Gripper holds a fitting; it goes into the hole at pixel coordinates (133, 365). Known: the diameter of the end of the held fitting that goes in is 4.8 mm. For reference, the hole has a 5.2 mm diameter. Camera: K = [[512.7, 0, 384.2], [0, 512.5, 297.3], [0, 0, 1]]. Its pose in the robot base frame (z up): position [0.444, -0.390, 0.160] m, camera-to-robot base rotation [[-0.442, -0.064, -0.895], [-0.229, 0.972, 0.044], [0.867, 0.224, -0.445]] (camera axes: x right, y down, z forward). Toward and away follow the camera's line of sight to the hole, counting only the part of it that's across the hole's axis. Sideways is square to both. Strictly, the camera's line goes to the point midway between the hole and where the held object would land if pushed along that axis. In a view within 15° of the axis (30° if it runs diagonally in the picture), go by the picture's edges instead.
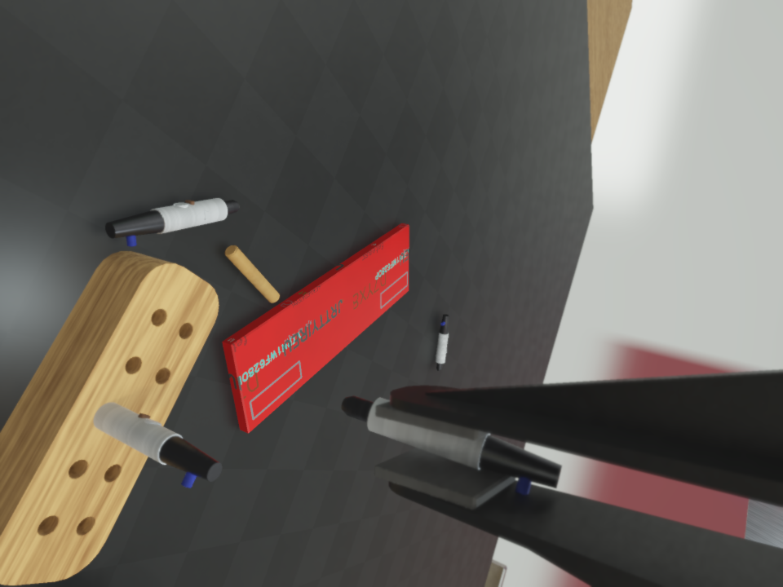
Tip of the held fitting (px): (344, 403)
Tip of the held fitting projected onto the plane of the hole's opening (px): (159, 333)
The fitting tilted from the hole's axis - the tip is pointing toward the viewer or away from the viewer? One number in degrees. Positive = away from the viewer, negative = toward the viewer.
-2
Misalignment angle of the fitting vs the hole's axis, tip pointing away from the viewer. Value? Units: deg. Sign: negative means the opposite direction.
-2
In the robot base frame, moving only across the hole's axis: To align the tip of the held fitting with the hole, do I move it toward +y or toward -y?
+y
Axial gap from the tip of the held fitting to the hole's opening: 65.5 mm
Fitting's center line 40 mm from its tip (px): (511, 460)
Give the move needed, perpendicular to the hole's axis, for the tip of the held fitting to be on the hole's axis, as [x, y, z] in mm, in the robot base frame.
[6.3, 9.5, 0.0]
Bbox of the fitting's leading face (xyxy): [341, 397, 348, 409]
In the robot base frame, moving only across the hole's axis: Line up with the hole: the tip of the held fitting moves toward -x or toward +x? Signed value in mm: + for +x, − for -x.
6.3
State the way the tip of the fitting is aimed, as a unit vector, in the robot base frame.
[0.05, 0.02, -1.00]
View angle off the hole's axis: 42 deg
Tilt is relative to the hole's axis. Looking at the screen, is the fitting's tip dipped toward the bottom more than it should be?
Yes
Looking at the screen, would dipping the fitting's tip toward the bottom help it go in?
No
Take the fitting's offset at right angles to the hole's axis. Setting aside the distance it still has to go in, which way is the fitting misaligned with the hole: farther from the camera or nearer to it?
Farther
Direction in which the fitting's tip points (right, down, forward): [-0.89, -0.21, 0.40]
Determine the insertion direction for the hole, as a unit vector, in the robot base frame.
[0.00, 0.00, -1.00]
